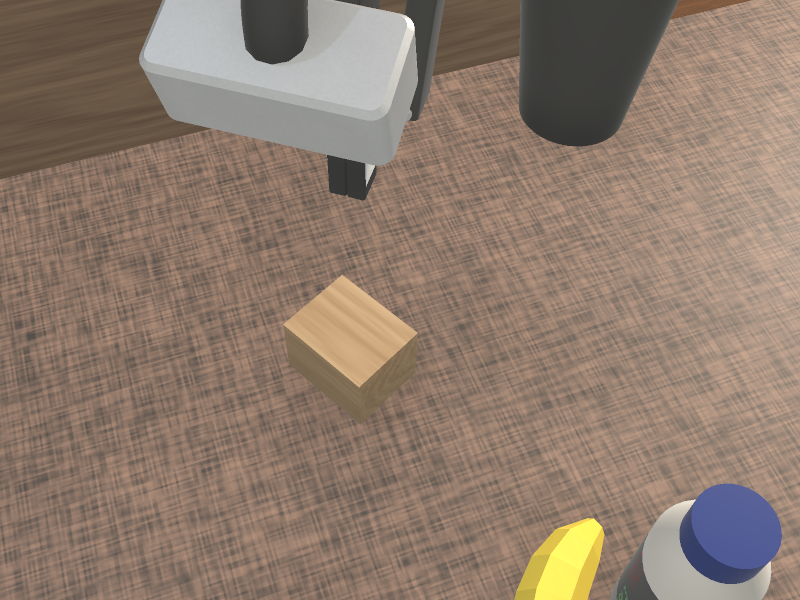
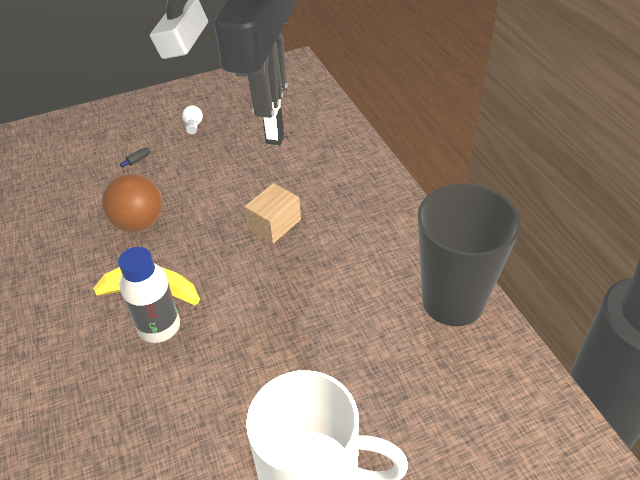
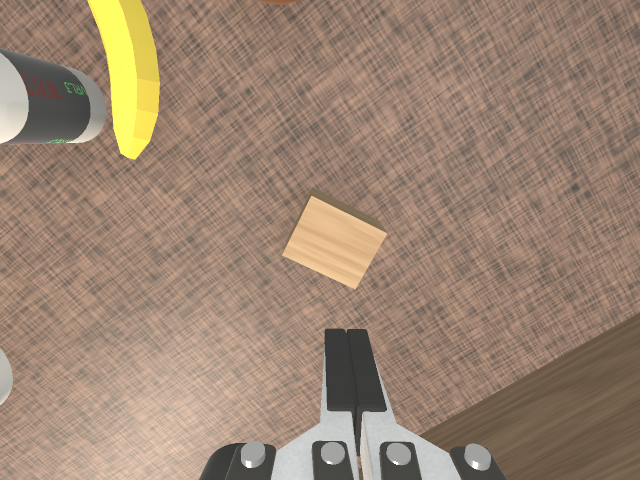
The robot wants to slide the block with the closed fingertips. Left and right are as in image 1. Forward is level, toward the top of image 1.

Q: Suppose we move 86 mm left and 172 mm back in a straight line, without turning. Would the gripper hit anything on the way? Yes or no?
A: No
